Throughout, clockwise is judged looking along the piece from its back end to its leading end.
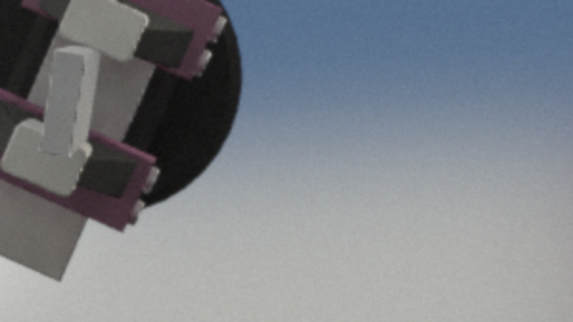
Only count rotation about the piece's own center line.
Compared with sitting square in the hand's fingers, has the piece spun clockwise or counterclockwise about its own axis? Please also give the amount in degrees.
Clockwise, 15°
